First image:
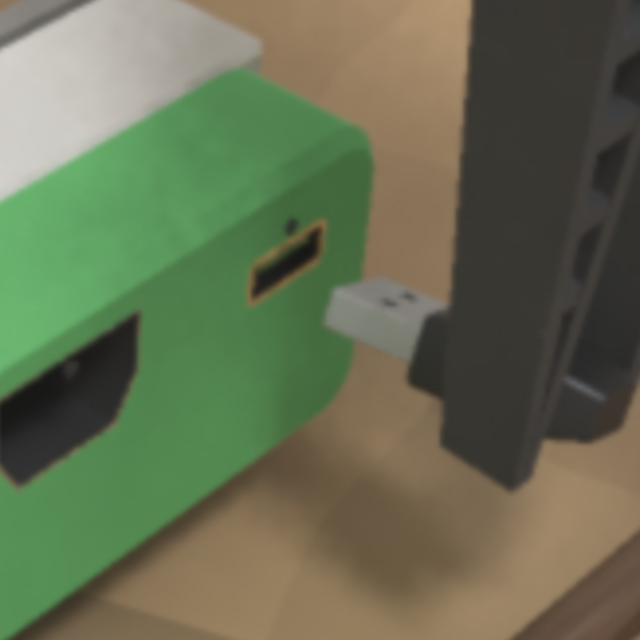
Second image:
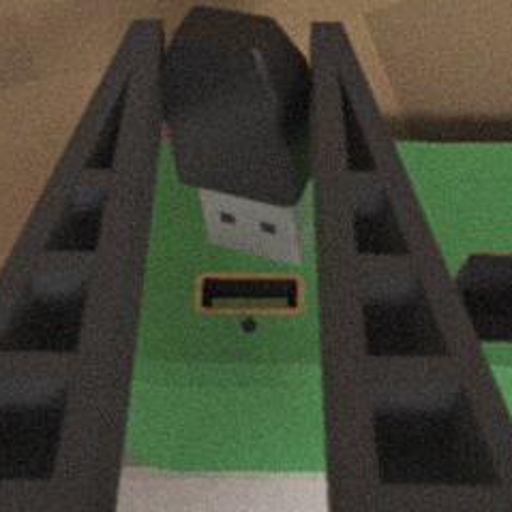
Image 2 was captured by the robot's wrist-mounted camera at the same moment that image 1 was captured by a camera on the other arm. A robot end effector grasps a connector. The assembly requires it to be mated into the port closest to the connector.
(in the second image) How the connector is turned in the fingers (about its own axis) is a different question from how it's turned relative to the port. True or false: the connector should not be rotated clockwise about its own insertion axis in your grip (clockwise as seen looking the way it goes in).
True

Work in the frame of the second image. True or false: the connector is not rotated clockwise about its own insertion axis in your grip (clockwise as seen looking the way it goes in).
False

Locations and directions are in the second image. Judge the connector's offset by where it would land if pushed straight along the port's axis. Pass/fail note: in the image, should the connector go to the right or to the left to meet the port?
To the left

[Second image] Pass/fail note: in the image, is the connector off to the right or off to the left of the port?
Off to the right

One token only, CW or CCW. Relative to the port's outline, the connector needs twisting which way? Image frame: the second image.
CCW

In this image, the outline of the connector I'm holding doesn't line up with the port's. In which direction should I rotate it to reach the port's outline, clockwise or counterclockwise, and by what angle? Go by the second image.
Counterclockwise, 23°.

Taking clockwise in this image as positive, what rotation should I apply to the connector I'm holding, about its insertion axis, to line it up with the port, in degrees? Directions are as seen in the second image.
-23°

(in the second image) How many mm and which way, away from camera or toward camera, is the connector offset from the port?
1 mm toward the camera.

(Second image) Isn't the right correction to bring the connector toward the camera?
No

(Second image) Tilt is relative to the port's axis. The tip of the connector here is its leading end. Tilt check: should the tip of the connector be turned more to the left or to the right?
left

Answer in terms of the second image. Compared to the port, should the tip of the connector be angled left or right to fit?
Left.

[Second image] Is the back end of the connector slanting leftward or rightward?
It slants leftward.
